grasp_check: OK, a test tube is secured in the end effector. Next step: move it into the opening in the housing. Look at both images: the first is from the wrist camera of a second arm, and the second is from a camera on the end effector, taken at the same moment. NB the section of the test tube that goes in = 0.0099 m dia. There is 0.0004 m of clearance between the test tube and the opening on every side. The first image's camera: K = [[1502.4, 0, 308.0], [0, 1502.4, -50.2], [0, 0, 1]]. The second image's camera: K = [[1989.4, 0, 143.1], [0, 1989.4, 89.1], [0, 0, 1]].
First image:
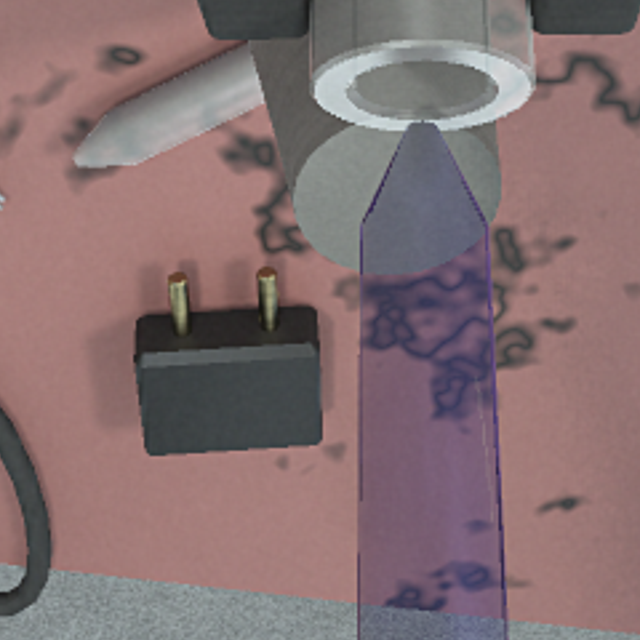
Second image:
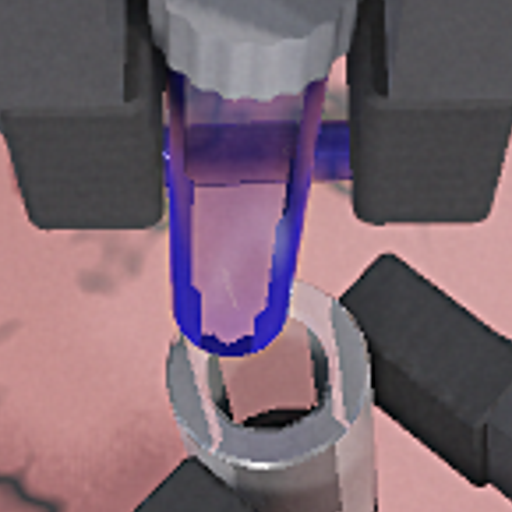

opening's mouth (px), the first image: [421, 91]
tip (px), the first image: [422, 128]
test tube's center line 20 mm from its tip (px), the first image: [427, 369]
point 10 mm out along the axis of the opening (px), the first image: [425, 214]
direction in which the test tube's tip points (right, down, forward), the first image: [0.03, -0.81, 0.59]
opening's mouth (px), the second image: [266, 367]
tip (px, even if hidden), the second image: [228, 329]
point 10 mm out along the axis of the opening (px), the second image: [258, 324]
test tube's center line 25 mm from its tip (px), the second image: [235, 235]
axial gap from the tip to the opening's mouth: 0.0013 m
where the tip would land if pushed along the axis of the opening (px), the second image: [229, 335]
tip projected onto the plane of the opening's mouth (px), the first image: [421, 113]
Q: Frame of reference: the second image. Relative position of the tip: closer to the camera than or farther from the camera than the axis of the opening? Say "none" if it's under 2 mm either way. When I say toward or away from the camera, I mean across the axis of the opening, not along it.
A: farther
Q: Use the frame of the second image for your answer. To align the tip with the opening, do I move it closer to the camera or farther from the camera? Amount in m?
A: 0.0037 m closer
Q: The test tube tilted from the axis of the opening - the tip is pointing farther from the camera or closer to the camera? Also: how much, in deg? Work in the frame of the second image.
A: 6° farther
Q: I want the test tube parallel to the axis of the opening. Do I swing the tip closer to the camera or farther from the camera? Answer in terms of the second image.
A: closer
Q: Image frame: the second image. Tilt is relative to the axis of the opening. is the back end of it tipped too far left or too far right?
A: right
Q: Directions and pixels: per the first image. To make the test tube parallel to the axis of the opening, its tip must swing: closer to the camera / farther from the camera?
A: closer
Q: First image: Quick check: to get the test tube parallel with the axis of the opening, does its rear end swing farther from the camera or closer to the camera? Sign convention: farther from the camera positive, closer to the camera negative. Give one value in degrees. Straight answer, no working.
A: +8
